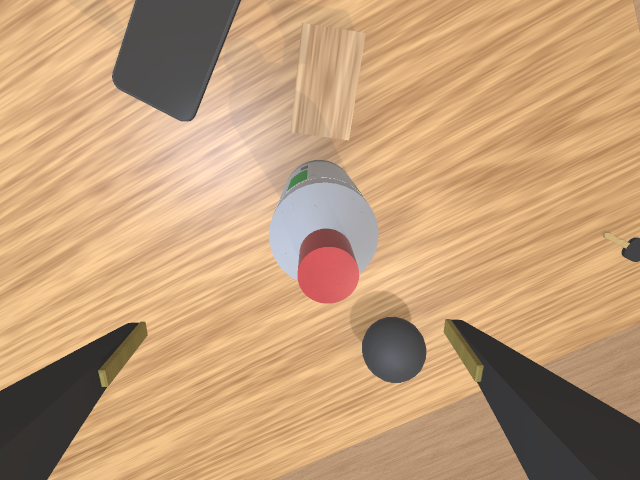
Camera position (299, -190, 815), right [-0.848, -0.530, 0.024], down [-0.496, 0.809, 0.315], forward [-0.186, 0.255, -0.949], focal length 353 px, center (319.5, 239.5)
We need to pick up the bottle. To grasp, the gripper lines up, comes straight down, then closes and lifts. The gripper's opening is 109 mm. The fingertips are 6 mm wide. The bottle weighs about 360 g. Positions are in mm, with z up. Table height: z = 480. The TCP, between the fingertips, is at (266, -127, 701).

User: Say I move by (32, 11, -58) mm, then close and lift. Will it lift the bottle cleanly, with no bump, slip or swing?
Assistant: No

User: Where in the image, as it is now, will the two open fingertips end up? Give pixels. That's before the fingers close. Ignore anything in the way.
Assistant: (128, 253) and (341, 252)

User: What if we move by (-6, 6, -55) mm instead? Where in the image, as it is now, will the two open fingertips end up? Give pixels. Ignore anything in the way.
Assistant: (200, 283) and (409, 282)

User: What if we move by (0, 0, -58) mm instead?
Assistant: (196, 266) and (404, 265)

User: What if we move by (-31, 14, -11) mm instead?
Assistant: (214, 372) and (471, 369)

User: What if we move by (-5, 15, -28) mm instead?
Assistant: (171, 323) and (410, 321)

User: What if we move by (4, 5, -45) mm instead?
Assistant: (176, 280) and (399, 279)

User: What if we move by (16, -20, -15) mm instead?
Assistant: (145, 248) and (428, 247)

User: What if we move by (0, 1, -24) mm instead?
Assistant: (170, 299) and (422, 297)
